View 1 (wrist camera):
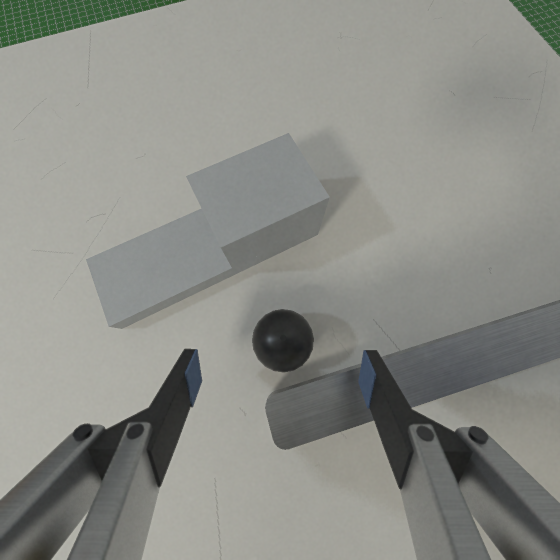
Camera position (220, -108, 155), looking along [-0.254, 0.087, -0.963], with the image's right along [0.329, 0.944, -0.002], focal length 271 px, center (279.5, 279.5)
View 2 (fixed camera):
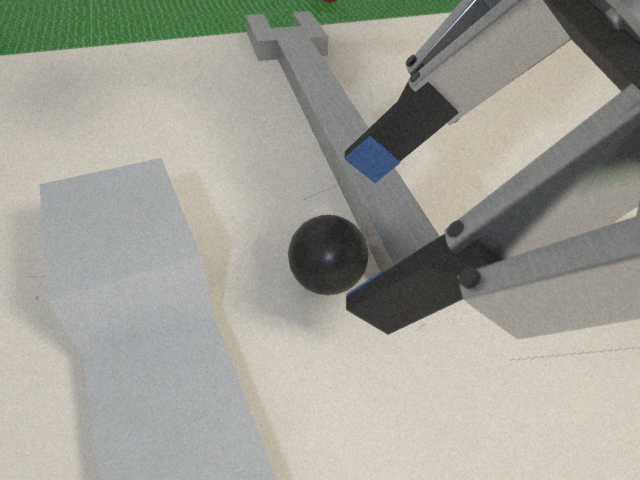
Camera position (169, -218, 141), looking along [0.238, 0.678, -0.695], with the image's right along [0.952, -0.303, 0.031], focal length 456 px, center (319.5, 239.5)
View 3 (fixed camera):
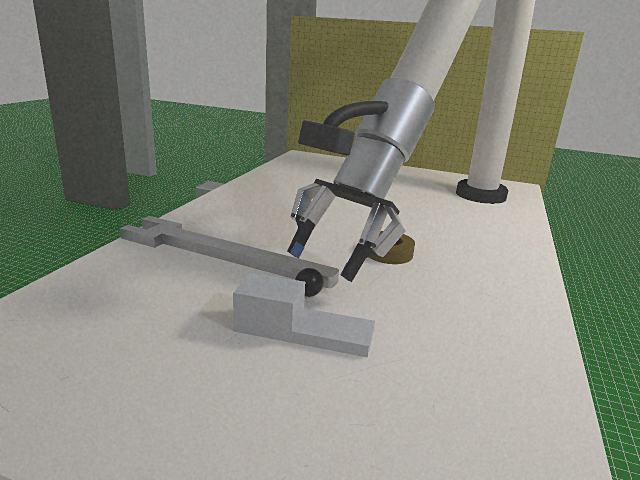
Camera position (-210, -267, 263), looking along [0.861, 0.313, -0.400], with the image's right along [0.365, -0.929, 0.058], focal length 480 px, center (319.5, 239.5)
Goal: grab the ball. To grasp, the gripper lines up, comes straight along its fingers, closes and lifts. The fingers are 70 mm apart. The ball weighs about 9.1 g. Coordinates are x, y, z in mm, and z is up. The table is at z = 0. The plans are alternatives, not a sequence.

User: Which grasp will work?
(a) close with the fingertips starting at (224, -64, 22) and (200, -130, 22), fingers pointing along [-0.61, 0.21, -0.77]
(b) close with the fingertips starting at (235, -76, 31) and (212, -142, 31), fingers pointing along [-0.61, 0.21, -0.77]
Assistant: (a)
